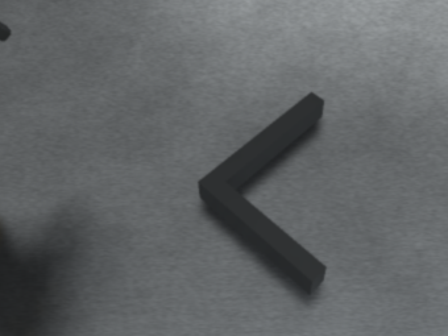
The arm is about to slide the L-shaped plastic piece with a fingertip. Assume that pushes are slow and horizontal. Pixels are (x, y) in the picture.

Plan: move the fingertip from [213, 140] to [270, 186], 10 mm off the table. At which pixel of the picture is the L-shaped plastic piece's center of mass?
[265, 182]

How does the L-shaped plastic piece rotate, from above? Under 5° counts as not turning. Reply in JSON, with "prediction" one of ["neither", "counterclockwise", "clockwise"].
{"prediction": "neither"}
